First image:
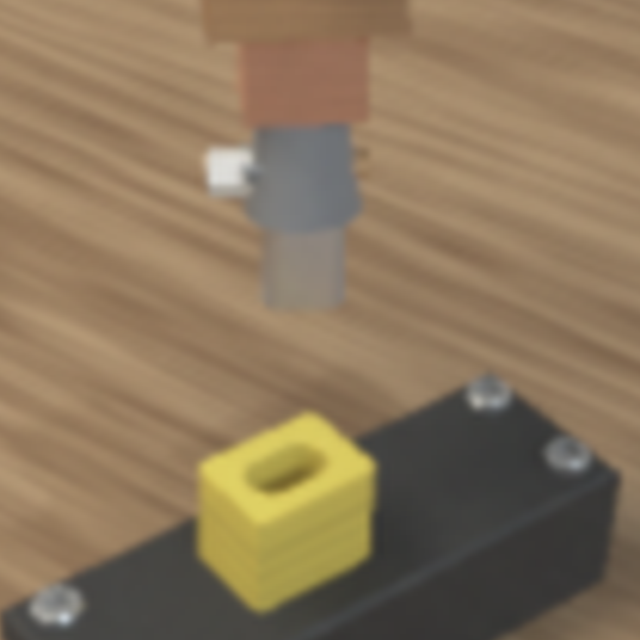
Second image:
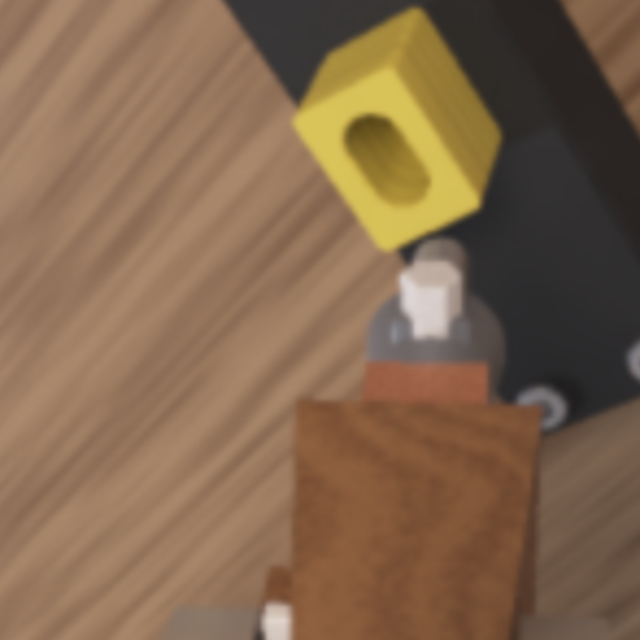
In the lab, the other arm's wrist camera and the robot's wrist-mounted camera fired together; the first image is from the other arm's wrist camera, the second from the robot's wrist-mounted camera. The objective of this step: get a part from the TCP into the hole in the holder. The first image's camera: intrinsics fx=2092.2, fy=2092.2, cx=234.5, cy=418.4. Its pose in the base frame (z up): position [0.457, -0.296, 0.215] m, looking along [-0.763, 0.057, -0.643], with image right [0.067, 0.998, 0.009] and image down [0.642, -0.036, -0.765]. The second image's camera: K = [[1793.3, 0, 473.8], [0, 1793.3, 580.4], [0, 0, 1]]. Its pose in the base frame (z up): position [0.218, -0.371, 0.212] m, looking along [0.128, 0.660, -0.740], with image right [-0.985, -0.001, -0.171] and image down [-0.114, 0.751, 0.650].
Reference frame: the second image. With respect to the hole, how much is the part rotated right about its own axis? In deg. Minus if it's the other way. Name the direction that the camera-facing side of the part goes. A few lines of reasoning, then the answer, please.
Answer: Across its leading end, its midline runs from [416, 280] to [466, 281]
Matched to the hole, that would run from [420, 292] to [462, 269]
So it's rolled about 33° right
Answer: 33
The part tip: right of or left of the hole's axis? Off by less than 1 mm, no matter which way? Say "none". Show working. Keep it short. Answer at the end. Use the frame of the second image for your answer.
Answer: Leading end at [441, 281], hole at [386, 162]
Gap along the axis ≈ 19.1 mm
Pushed straight in, it lands at [473, 189]
Its miss has a component of 90.5 px right
Scale that way ≈ 9.15 px/mm
Offset = 90.5 / 9.15 = 9.9 mm
Answer: Right
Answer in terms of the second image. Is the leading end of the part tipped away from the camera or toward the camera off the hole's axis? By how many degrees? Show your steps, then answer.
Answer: Leading end at [441, 281]
50 mm back along its center line: [412, 600]
If it were straight, that would be at [328, 604]
The difference has a component of 30.0 px toward the camera
At about 8.92 px/mm, that's 30.0 / 8.92 = 3.4 mm
Its back end leans asin(3.4 / 50) = 4° that way, so its leading end points away from the camera
Answer: Away, 4°
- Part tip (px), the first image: [302, 300]
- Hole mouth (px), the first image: [287, 466]
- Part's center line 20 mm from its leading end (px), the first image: [302, 154]
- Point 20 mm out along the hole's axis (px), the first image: [291, 343]
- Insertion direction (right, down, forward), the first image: [-0.01, 0.77, 0.64]
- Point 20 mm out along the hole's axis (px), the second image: [346, 256]
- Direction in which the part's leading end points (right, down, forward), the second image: [0.03, -0.64, 0.76]
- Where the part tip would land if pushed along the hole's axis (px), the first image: [298, 417]
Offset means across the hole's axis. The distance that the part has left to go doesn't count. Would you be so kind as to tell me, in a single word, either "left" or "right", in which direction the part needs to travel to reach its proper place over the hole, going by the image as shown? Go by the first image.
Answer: left
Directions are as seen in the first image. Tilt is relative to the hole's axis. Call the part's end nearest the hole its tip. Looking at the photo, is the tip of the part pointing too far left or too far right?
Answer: It's pointing too far right.
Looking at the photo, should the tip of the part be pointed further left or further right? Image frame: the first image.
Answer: It should be pointed further left.
